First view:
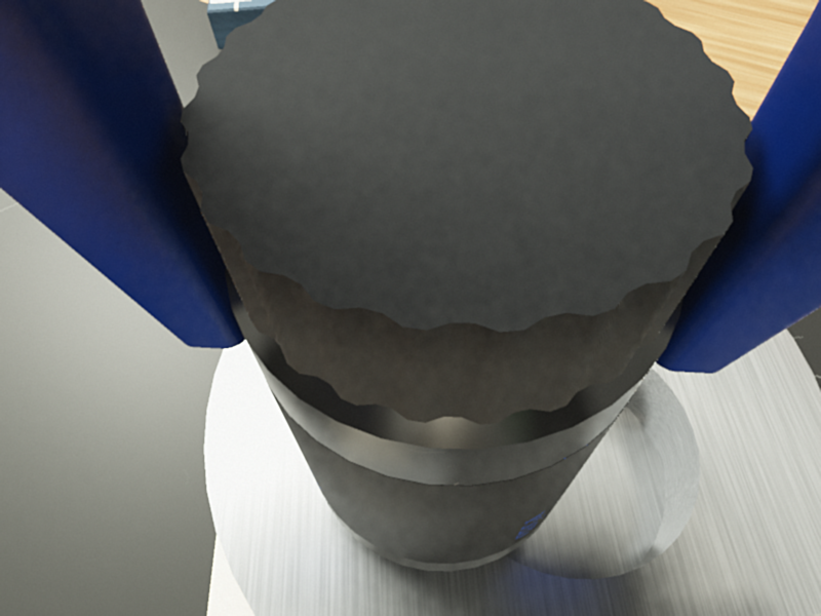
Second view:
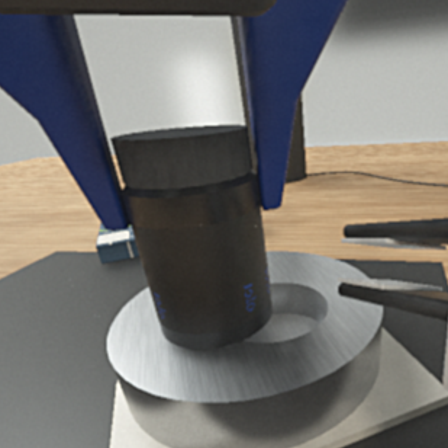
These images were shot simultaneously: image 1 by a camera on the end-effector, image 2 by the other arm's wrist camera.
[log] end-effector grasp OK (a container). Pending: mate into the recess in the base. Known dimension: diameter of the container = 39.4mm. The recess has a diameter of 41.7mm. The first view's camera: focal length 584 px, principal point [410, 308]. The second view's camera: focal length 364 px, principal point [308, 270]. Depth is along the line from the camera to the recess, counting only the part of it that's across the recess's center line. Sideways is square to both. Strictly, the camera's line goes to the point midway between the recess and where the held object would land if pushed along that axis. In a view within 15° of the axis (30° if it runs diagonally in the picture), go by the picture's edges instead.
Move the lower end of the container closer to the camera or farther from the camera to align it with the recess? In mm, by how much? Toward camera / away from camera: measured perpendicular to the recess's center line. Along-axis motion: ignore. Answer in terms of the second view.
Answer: Farther, 2 mm

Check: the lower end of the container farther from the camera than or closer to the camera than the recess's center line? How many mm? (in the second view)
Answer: Closer, 2 mm
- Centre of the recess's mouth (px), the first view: [564, 437]
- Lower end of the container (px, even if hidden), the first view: [438, 439]
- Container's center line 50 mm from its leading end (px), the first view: [452, 231]
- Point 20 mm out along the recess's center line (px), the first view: [595, 382]
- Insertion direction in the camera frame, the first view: [0.02, 0.55, 0.83]
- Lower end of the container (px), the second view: [219, 319]
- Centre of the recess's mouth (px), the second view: [273, 308]
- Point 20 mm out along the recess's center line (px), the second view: [267, 260]
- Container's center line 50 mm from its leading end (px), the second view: [191, 180]
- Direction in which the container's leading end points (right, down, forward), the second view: [0.06, 0.90, 0.44]
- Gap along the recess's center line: 1 mm
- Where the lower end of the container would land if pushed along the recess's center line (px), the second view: [219, 321]
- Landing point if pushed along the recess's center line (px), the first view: [438, 441]
